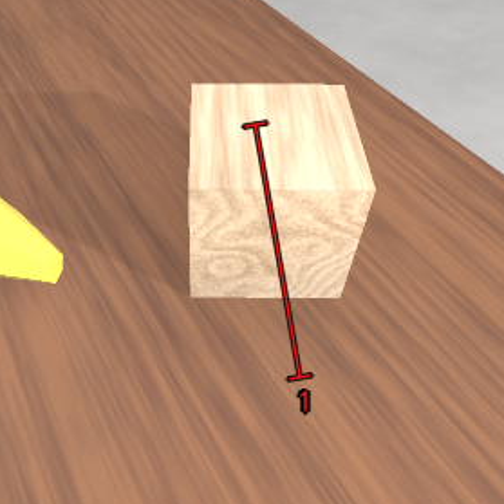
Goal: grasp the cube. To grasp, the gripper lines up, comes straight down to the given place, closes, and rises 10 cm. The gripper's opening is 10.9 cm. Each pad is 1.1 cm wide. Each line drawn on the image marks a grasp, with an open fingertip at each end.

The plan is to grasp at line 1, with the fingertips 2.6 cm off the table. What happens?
It's held firmly, and lifts cleanly.
